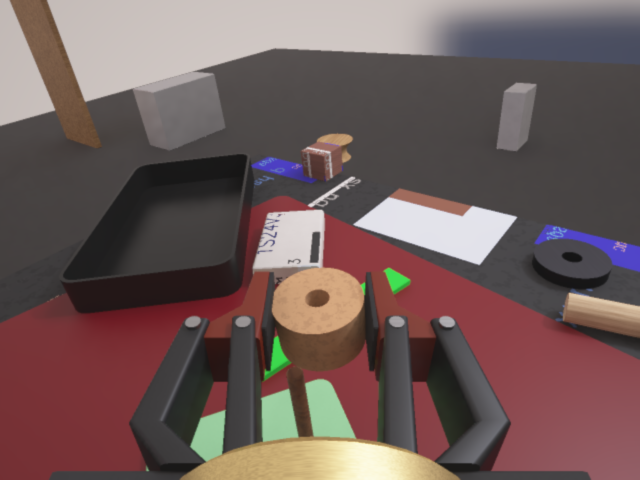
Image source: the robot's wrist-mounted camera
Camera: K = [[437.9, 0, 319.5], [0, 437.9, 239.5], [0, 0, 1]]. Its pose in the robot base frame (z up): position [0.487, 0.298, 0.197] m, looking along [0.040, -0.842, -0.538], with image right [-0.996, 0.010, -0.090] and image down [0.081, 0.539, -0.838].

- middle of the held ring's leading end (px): (322, 335)
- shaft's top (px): (294, 372)
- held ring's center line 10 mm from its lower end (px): (320, 316)
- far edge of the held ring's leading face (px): (316, 305)
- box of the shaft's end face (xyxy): [287, 366, 301, 377]
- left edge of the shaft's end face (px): (287, 373)
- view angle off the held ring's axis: 41°
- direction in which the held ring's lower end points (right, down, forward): [0.10, 0.80, 0.59]
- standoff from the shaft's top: 23 mm
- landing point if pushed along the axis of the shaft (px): (327, 376)

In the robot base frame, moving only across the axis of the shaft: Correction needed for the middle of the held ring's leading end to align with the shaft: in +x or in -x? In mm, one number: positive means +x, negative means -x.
14

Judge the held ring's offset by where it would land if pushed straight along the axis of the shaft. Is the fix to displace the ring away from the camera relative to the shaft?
Yes

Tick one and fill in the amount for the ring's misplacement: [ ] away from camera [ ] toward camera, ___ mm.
Toward camera, 5 mm

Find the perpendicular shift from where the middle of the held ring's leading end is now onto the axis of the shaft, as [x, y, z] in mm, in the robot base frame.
[13.5, -3.2, 0.0]

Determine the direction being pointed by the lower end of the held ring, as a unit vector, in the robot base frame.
[-0.02, -0.07, -1.00]

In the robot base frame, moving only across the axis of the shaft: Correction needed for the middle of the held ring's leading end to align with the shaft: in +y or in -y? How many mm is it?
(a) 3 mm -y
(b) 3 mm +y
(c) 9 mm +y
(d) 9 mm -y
a

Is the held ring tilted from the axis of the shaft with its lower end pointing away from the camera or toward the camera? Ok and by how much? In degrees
away, 4°

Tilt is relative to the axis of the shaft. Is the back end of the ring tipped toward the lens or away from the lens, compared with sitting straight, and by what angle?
Toward the lens, 4°

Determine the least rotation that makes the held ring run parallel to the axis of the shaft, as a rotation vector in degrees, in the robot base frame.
[4, -1, 0]
